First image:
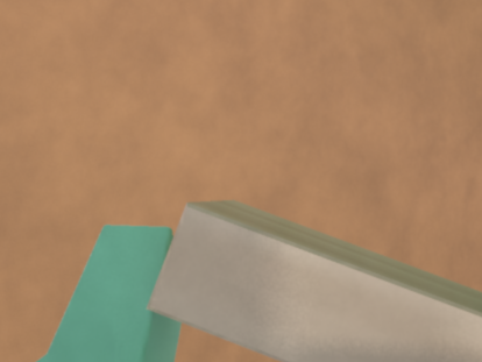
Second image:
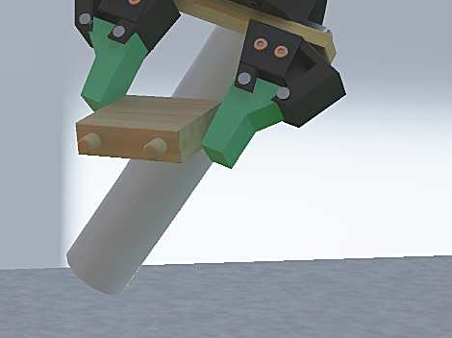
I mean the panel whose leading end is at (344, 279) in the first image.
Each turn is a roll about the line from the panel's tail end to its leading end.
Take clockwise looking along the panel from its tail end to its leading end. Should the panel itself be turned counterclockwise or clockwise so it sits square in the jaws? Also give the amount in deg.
18° counterclockwise
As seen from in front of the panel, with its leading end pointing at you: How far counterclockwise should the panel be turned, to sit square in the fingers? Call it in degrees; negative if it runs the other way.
-18
